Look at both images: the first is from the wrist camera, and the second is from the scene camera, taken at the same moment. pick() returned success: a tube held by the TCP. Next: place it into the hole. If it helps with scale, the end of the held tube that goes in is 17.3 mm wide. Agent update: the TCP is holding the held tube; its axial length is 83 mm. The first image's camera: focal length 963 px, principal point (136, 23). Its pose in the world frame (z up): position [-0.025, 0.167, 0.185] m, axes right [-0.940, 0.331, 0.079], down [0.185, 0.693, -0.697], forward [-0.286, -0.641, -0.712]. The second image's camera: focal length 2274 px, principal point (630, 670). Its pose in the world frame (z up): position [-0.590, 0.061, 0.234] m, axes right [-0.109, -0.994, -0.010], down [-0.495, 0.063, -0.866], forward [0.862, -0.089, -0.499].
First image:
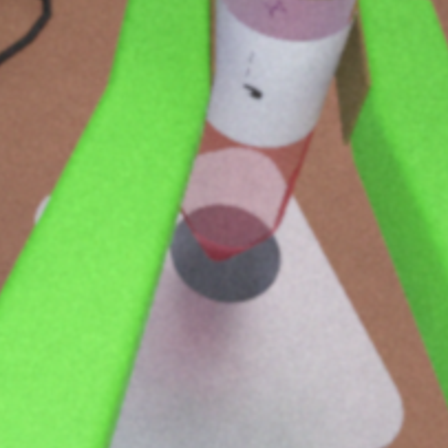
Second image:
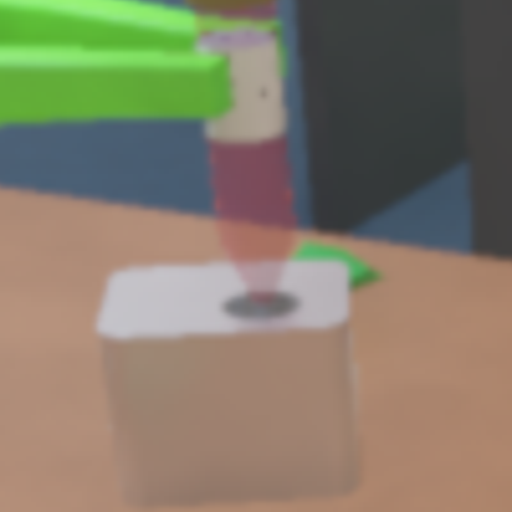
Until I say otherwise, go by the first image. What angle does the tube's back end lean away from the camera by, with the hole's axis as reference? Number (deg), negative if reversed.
-1
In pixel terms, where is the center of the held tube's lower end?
(217, 250)
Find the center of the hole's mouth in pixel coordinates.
(225, 251)
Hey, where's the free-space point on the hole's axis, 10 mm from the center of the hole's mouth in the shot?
(234, 219)
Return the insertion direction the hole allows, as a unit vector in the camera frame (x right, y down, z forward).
[-0.08, 0.70, 0.71]
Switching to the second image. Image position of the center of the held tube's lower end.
(264, 302)
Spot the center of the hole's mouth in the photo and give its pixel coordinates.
(261, 305)
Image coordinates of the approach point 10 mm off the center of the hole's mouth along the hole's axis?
(257, 264)
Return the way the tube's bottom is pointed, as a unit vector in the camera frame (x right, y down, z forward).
[0.02, 0.87, 0.50]
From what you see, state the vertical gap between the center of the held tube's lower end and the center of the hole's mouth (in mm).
0.2
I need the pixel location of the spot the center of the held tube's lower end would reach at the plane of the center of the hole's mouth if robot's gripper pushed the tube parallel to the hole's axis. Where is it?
(264, 303)
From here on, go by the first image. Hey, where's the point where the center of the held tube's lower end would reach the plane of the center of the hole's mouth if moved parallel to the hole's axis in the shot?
(217, 250)
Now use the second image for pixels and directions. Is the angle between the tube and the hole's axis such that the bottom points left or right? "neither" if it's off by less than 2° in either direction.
neither
